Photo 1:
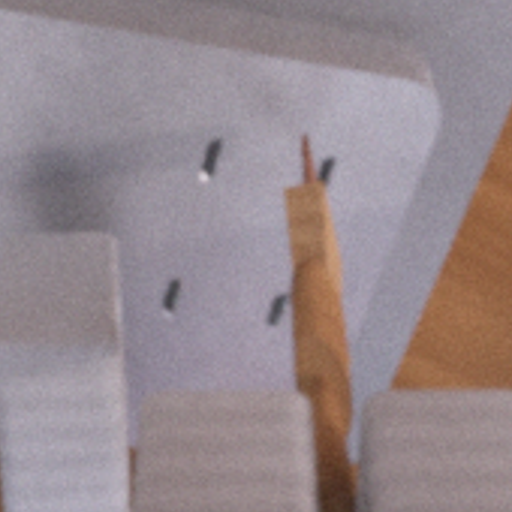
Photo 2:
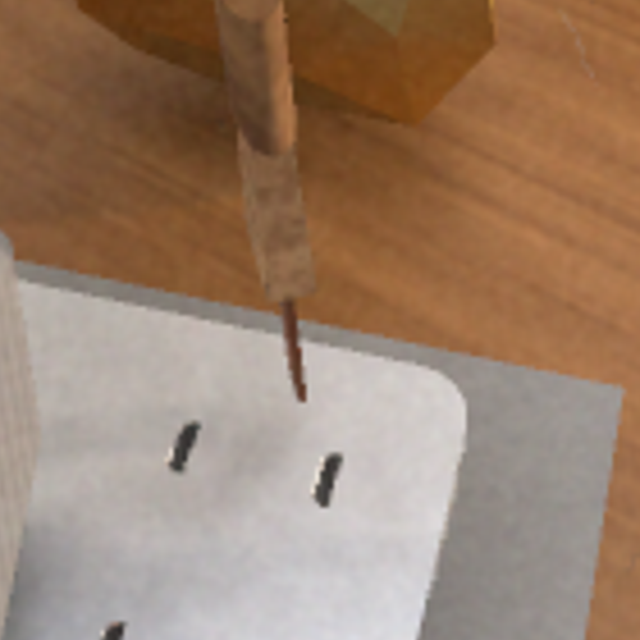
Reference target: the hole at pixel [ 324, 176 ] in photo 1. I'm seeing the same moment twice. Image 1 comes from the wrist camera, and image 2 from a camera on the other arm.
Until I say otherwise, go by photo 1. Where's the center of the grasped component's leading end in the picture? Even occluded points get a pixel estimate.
(307, 148)
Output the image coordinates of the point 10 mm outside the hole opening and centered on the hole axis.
(338, 244)
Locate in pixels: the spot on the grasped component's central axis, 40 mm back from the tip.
(326, 432)
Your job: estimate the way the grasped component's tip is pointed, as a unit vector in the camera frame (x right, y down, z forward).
[0.00, -0.61, 0.79]
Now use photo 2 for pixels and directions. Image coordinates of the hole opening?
(326, 478)
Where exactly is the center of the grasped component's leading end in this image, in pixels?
(297, 388)
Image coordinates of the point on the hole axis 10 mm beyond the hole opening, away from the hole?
(329, 397)
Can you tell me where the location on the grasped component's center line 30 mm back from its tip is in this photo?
(253, 49)
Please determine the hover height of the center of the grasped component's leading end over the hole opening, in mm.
3.2 mm
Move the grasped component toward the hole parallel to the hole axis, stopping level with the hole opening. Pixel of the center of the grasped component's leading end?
(297, 413)
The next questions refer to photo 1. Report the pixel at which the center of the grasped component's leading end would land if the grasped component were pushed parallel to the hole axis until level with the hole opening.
(303, 127)
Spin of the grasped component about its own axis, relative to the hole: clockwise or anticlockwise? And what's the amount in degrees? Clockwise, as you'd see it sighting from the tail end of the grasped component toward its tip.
anticlockwise, 27.1°
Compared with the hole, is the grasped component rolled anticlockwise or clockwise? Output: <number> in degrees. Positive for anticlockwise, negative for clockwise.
27.1
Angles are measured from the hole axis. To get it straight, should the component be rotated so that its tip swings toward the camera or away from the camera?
Toward the camera
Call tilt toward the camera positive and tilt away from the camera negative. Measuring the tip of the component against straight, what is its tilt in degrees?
-7.7°
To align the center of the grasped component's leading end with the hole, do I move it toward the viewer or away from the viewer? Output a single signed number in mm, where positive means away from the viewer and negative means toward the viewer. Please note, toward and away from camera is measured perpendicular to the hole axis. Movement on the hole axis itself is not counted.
5.9
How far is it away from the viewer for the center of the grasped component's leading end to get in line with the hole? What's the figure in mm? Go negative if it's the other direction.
5.9
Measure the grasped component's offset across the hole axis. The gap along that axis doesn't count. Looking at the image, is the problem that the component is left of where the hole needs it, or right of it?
It's left of it.
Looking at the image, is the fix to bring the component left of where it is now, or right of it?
The fix is to bring it right.
